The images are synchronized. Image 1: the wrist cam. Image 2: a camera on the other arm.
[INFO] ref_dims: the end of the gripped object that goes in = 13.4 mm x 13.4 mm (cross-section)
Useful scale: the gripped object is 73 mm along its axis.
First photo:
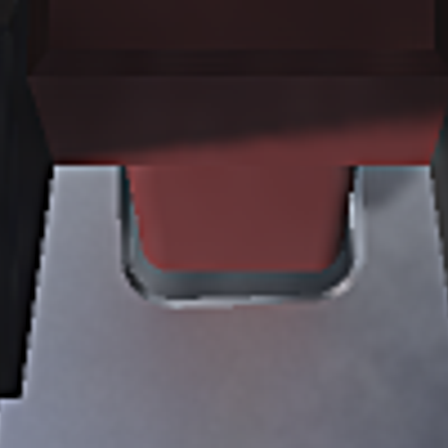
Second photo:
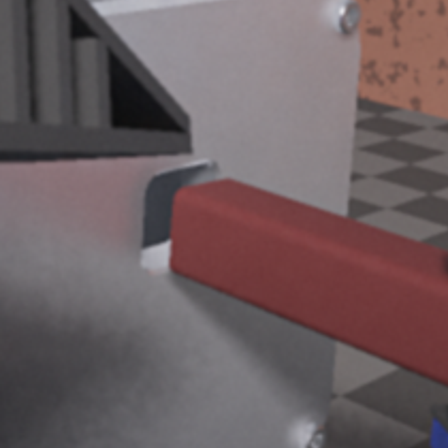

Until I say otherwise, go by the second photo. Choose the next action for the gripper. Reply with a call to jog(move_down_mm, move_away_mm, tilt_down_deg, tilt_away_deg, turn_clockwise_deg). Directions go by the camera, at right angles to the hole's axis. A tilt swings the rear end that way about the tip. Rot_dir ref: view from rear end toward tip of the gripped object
jog(-0.1, 0.0, 0, 0, -3)
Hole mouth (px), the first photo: [240, 183]
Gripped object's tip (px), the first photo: [241, 172]
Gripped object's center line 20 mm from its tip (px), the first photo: [241, 110]
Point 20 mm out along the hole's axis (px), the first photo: [240, 125]
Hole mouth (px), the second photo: [182, 217]
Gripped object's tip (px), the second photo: [202, 225]
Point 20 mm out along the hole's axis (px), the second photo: [282, 254]
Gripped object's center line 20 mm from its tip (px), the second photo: [306, 264]
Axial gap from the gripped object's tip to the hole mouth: 4.3 mm
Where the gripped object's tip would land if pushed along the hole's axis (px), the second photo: [182, 217]
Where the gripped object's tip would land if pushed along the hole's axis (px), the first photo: [241, 183]
